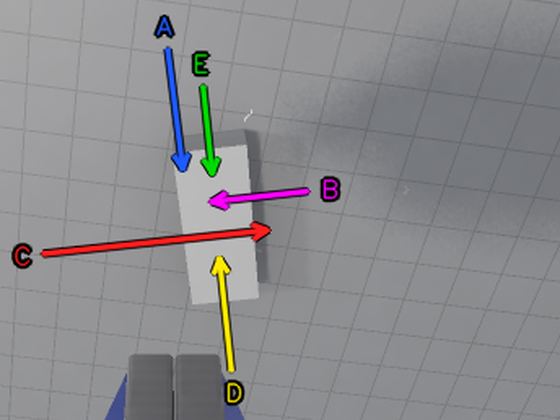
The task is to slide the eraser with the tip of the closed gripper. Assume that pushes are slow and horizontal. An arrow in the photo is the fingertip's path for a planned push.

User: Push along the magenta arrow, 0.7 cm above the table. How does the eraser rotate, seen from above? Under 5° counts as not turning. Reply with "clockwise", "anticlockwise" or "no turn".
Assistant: anticlockwise
